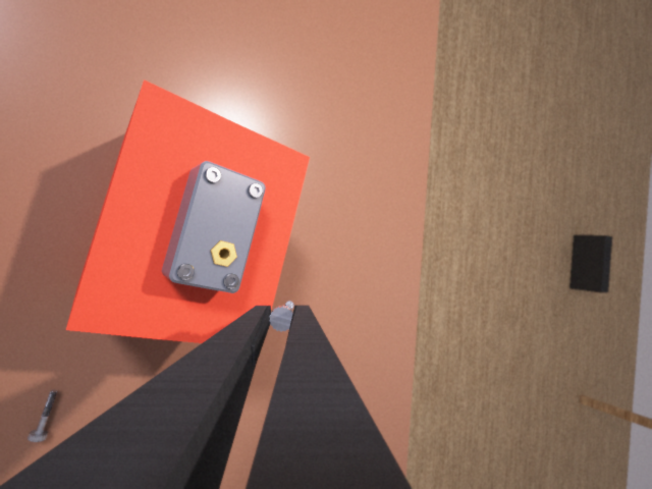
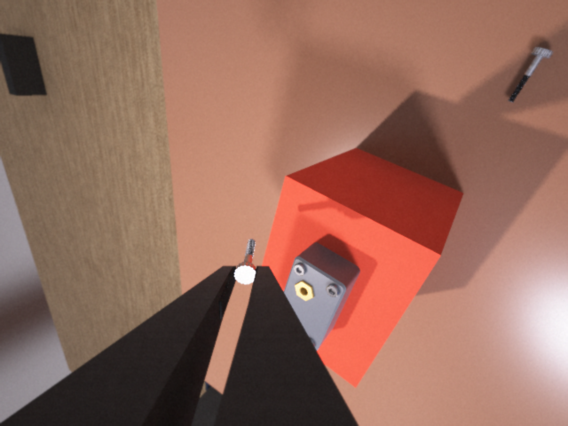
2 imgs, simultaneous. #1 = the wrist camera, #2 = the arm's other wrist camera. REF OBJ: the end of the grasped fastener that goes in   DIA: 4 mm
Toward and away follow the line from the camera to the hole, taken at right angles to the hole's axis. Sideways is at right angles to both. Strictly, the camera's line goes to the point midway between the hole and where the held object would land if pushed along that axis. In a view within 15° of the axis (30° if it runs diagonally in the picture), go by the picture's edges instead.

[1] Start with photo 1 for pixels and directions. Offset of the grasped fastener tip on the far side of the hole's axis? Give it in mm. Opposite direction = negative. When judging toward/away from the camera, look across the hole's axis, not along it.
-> 34.9
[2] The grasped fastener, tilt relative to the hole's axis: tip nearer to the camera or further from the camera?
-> further
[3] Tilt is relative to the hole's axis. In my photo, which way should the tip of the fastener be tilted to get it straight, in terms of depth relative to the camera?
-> Toward the camera
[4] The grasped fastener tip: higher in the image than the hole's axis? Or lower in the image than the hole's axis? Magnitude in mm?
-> lower, 12.7 mm
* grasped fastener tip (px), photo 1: (289, 305)
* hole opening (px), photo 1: (224, 253)
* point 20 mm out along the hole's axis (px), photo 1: (240, 257)
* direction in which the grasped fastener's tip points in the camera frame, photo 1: [0.00, -0.01, 1.00]
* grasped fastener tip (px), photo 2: (251, 241)
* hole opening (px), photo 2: (303, 291)
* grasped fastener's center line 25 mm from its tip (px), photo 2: (246, 269)
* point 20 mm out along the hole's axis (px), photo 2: (282, 312)
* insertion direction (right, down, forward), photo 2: [0.55, -0.31, 0.77]
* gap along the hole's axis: 7.6 mm
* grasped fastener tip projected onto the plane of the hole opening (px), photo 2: (260, 236)
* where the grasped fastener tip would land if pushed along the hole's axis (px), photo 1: (282, 302)
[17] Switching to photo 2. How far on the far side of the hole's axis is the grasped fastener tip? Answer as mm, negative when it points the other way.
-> 0.5
